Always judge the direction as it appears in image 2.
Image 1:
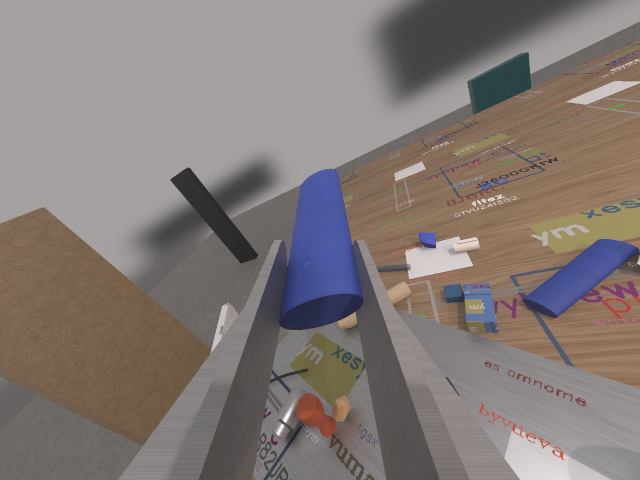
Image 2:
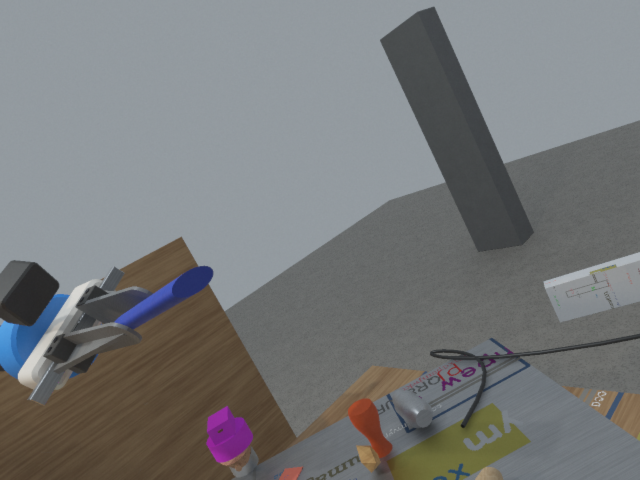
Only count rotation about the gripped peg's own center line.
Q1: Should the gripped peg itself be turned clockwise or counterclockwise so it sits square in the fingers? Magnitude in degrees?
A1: 28.5° counterclockwise
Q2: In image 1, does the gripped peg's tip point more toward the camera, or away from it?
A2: Away
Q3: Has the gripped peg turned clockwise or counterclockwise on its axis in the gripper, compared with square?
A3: Clockwise
